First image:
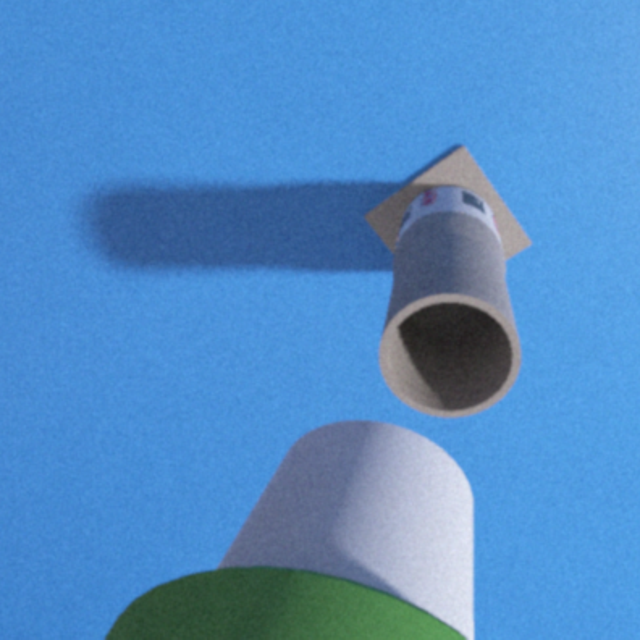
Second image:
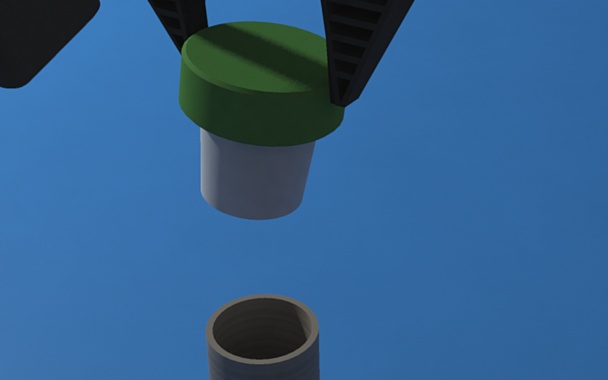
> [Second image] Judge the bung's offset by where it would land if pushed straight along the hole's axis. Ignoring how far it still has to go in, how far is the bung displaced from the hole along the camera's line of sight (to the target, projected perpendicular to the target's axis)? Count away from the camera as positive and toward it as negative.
-19.1 mm

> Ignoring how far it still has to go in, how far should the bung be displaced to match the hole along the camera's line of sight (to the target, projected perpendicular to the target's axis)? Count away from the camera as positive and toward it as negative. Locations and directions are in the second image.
+19.1 mm

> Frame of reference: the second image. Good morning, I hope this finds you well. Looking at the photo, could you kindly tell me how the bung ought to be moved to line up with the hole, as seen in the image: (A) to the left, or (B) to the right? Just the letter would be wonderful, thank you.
B

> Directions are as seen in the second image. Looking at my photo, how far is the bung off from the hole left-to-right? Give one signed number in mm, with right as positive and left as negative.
-1.1 mm

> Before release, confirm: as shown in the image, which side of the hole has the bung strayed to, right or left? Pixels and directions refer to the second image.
Left

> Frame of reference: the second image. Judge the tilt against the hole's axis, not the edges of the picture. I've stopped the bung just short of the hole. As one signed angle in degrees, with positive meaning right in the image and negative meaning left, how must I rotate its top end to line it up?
-8°

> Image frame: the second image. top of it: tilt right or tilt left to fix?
left
